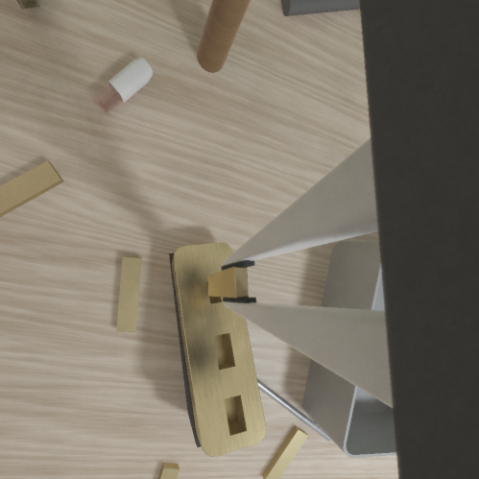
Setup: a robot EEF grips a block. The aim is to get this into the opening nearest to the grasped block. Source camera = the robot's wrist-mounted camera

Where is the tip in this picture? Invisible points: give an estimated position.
(212, 285)

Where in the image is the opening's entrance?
(214, 291)

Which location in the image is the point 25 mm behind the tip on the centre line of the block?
(222, 284)

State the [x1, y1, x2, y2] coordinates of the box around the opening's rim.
[206, 280, 221, 304]

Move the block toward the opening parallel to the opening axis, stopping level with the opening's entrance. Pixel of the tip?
(208, 288)

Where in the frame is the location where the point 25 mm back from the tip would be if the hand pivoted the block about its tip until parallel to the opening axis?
(221, 279)

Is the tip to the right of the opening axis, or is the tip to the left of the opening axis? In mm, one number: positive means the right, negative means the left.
-4.2

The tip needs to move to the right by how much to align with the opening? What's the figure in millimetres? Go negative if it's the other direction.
4.2

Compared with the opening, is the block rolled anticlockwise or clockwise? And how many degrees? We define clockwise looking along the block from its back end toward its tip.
6° clockwise

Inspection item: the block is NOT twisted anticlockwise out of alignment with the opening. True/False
True

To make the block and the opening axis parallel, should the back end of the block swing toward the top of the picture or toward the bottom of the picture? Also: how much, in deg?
7° up

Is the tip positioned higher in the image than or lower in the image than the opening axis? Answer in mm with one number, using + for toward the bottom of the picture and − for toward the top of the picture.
-2.7

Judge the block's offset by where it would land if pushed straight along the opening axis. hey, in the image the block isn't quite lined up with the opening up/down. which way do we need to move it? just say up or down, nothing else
down

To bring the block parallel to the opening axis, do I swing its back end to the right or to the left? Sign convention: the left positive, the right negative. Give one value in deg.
1
